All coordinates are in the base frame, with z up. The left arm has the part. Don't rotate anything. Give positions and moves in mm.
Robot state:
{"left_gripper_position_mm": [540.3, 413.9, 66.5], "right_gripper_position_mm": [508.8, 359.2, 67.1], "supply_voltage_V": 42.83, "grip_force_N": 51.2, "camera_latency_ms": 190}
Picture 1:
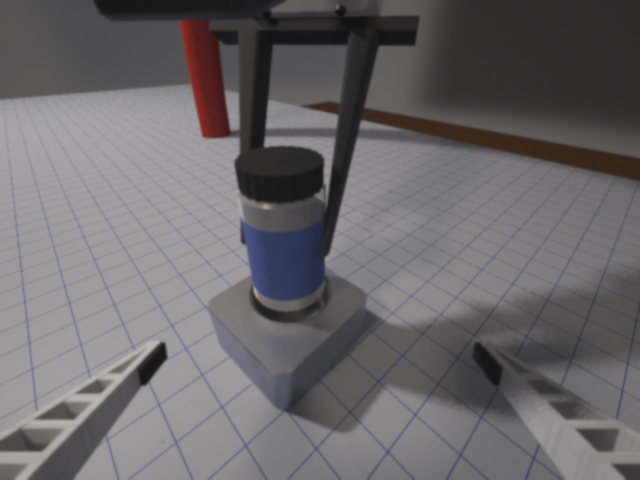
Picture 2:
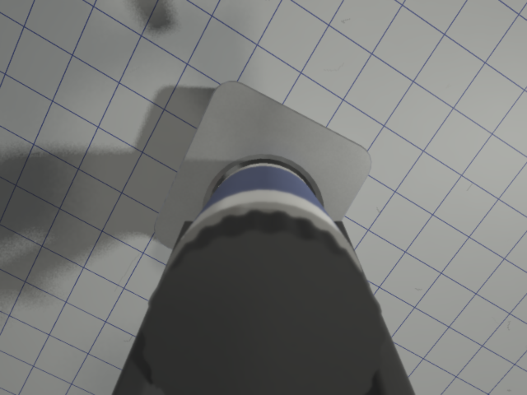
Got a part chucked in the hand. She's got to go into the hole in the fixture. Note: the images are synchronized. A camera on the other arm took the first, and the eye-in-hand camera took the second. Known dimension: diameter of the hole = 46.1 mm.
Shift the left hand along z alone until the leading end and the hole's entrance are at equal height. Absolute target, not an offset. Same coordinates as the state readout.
[540.3, 413.9, 62.2]

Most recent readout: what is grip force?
51.2 N

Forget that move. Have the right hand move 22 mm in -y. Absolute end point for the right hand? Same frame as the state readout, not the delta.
[508.8, 337.2, 67.1]
